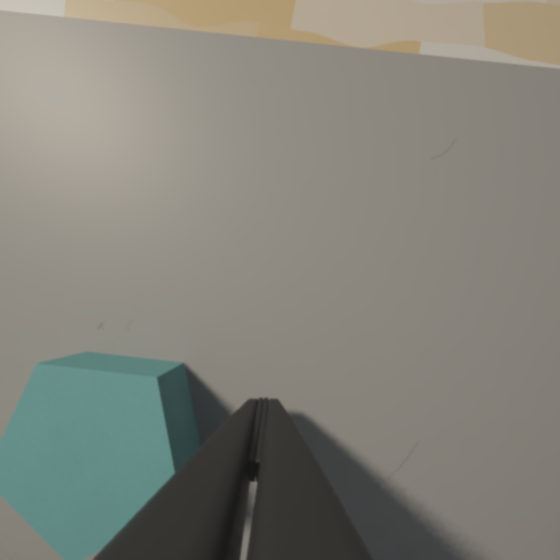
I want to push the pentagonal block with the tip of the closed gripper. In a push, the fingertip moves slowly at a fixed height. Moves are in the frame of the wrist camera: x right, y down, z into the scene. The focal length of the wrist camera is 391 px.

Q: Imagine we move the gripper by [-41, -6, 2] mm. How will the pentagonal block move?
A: It slides, and turns counterclockwise by about 20° (seen from above).

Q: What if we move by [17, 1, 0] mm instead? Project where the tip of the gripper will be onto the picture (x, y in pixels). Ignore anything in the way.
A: [321, 409]
